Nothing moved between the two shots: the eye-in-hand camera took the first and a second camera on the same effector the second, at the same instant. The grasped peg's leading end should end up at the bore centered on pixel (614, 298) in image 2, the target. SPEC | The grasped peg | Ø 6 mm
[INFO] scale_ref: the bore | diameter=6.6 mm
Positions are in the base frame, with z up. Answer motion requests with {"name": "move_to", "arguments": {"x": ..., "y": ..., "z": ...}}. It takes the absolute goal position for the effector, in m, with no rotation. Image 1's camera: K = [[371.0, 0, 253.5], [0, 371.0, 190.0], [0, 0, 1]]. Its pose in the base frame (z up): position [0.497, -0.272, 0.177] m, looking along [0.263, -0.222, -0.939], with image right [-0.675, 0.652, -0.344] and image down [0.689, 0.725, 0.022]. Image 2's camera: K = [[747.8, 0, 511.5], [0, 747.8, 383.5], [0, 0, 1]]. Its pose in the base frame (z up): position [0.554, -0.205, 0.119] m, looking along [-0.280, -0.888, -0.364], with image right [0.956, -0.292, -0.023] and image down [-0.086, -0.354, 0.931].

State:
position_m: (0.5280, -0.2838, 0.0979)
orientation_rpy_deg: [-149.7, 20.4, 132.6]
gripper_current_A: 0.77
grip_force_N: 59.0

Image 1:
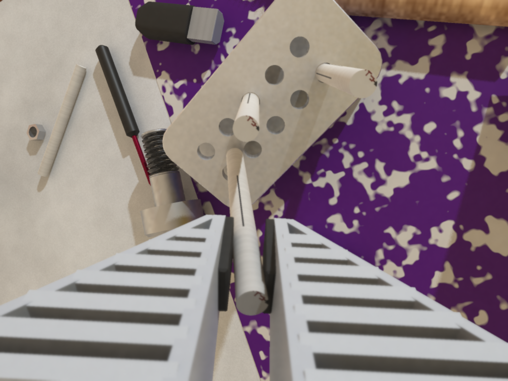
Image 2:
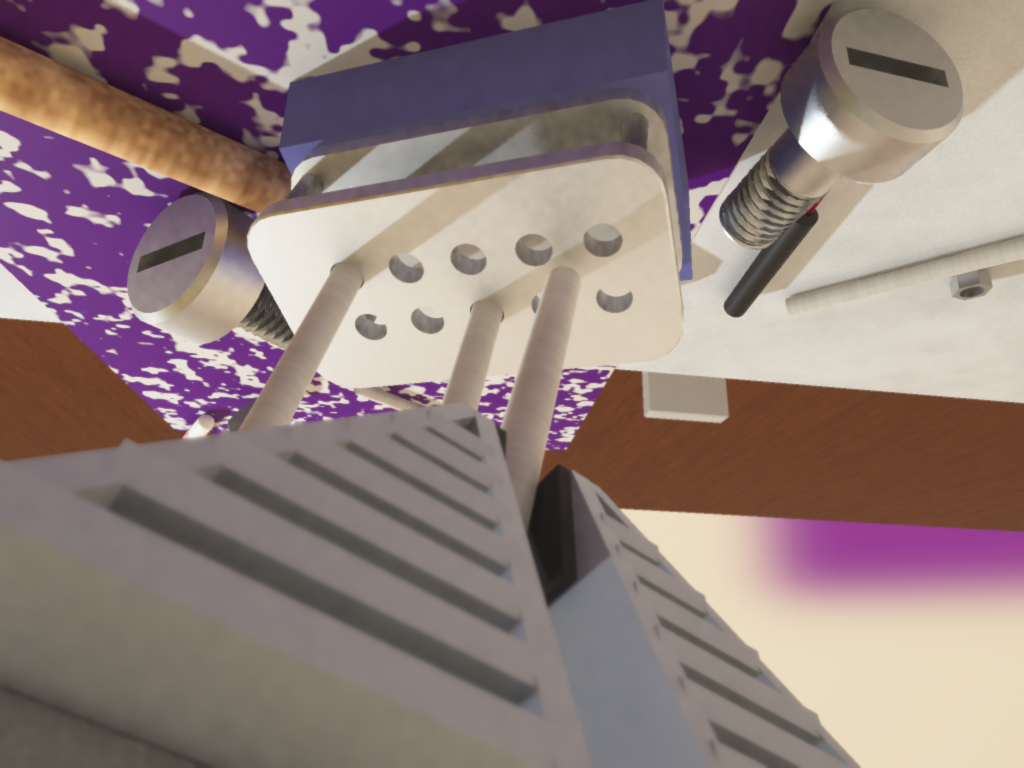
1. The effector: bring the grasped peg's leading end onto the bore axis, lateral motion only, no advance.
{"name": "move_to", "arguments": {"x": 0.5351, "y": -0.2911, "z": 0.1016}}
